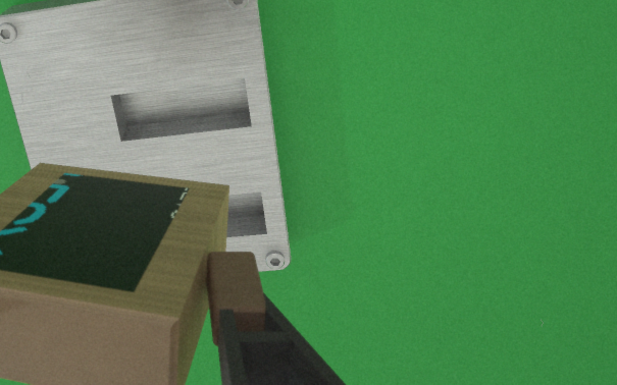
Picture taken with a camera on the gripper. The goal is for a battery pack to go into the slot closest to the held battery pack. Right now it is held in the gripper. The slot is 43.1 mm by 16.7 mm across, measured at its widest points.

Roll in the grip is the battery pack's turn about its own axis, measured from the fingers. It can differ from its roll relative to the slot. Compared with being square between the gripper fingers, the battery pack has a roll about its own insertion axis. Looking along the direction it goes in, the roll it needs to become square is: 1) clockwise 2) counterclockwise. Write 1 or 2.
2
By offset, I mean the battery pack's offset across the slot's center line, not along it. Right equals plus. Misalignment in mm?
-6.5 mm
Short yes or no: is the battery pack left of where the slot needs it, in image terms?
Yes
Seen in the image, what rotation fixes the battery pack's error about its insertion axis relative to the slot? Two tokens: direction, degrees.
anticlockwise 10
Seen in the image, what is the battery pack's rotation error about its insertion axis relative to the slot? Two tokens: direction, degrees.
clockwise 10
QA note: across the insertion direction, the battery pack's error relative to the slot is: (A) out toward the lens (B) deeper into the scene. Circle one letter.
A
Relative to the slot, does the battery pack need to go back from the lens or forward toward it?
Back from the lens, 8.1 mm.
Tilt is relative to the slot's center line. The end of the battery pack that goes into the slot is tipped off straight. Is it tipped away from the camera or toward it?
away
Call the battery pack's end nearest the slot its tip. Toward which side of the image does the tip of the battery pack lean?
Right
